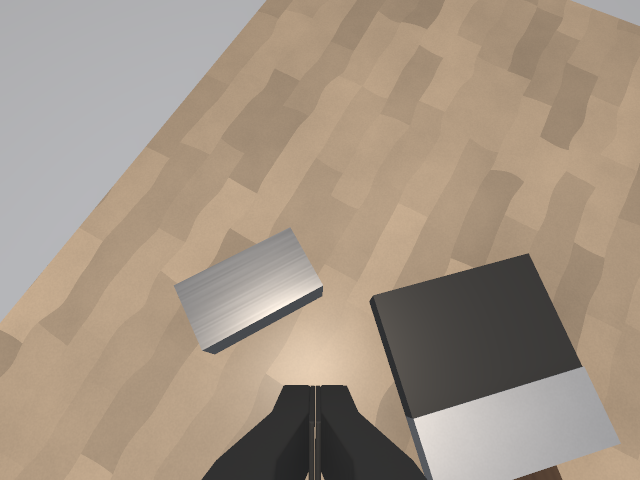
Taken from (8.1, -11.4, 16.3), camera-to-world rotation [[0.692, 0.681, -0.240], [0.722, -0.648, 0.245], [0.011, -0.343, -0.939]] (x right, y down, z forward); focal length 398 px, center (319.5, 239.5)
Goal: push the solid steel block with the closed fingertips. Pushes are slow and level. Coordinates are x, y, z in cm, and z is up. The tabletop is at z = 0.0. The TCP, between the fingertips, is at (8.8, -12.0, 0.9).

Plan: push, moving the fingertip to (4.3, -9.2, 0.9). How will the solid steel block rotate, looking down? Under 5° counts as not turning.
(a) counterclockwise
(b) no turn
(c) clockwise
a
